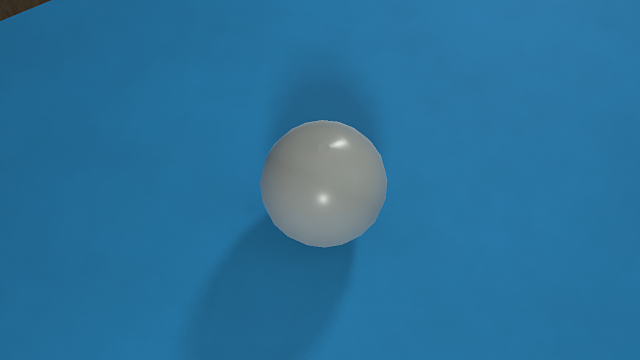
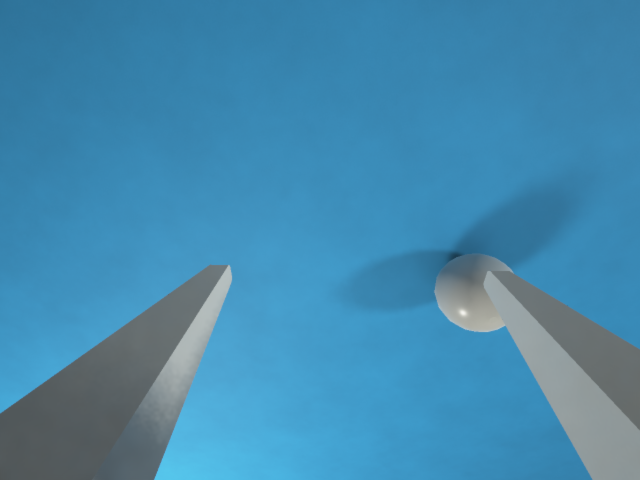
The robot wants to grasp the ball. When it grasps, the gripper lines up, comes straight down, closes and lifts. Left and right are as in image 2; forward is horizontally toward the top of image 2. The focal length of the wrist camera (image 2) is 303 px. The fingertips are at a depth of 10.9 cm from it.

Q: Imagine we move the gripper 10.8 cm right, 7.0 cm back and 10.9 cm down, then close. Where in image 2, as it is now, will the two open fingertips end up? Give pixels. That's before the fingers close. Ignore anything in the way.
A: (422, 264) and (541, 267)

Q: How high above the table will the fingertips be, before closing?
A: 3.0 cm

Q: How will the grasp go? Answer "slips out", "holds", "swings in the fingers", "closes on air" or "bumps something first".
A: slips out
